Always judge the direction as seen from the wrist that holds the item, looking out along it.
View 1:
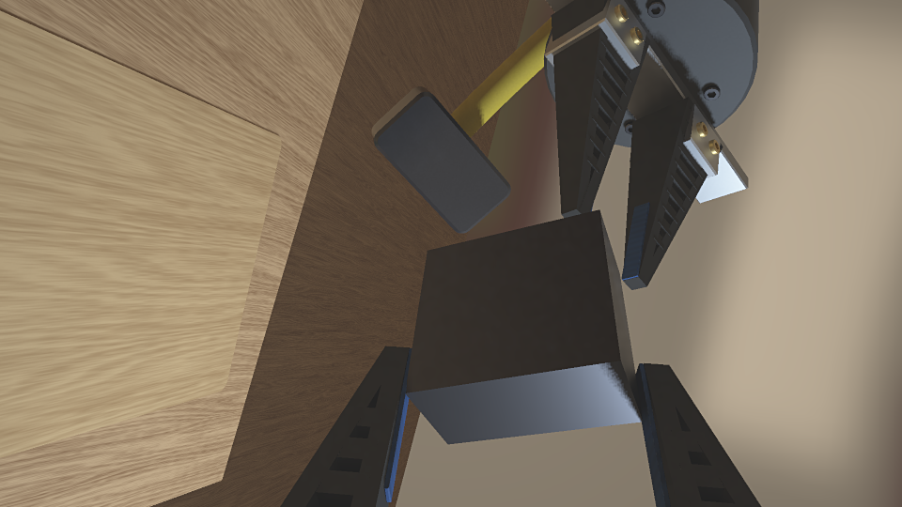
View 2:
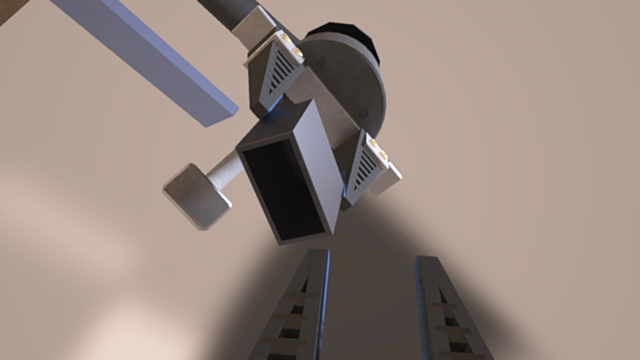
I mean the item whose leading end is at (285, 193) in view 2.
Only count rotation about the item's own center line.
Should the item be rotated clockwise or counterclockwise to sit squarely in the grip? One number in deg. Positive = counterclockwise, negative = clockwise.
-22
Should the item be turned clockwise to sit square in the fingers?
Yes
